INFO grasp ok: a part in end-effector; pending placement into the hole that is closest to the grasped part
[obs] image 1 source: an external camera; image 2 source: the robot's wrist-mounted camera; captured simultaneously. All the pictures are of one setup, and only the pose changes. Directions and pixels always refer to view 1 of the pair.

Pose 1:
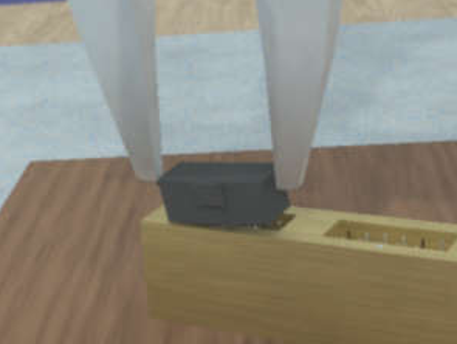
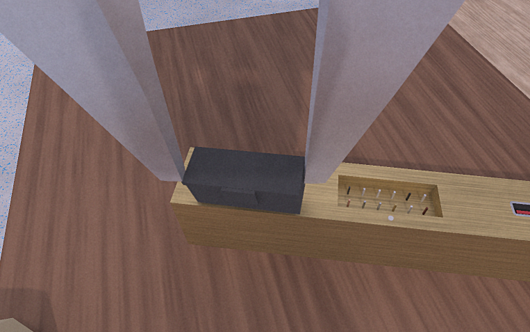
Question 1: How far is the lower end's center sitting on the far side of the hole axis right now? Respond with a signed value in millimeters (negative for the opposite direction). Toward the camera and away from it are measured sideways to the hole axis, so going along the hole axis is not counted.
-6.7

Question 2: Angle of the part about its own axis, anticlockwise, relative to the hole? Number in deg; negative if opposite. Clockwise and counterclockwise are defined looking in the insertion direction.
-5

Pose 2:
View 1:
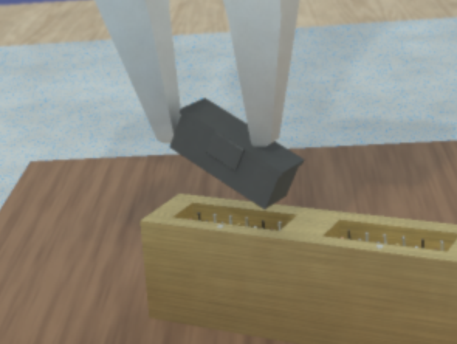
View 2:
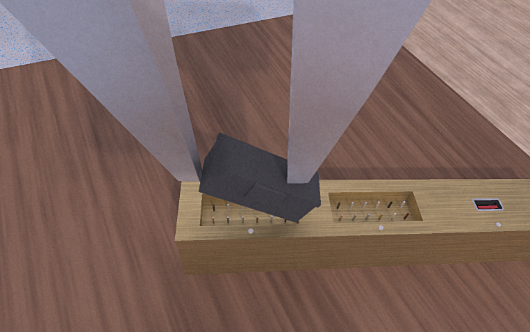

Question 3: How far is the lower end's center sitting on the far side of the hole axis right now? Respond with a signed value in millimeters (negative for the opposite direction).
-2.4

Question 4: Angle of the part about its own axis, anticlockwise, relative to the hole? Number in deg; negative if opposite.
-5

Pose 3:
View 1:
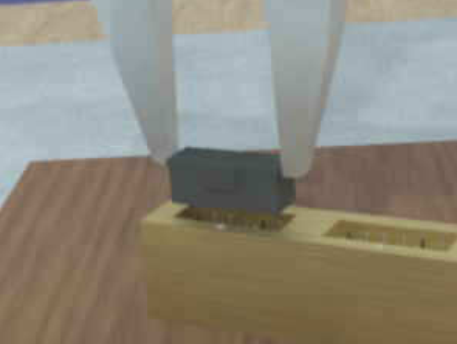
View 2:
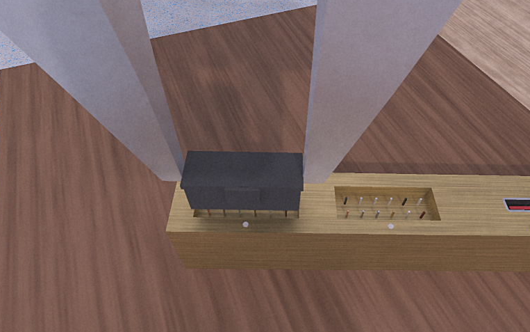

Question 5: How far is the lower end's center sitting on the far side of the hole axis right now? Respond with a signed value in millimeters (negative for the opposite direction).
0.0

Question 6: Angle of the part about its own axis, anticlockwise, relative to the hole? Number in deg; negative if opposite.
0
